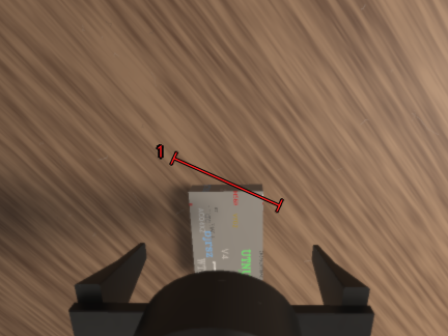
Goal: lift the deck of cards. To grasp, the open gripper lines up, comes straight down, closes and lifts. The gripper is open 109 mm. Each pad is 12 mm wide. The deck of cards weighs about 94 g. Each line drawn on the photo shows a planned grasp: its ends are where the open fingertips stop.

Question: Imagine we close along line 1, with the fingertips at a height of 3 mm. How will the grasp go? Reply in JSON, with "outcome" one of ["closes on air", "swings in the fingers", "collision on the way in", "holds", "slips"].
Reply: {"outcome": "slips"}
